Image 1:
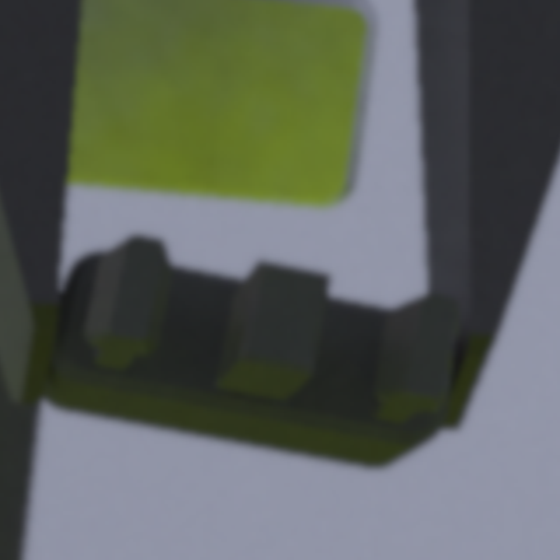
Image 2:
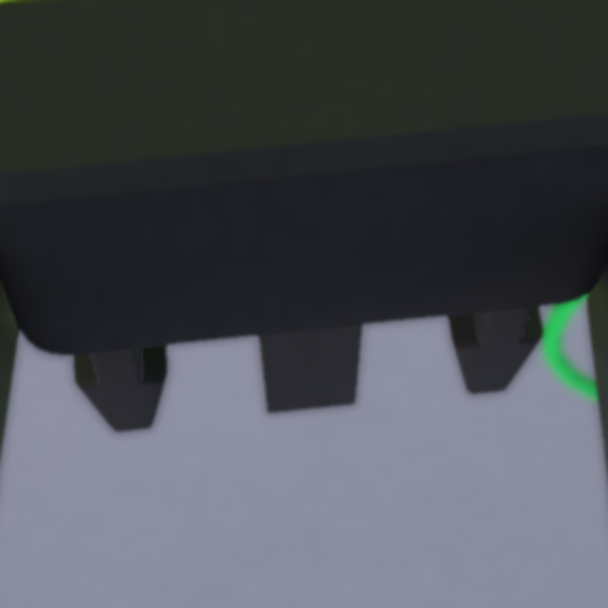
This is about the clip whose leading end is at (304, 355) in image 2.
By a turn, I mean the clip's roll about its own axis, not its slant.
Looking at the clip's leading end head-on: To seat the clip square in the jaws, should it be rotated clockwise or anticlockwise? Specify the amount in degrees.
Anticlockwise, 7°

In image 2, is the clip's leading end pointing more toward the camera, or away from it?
Away

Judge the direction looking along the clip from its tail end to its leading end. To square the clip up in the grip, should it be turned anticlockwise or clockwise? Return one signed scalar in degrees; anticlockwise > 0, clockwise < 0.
-7
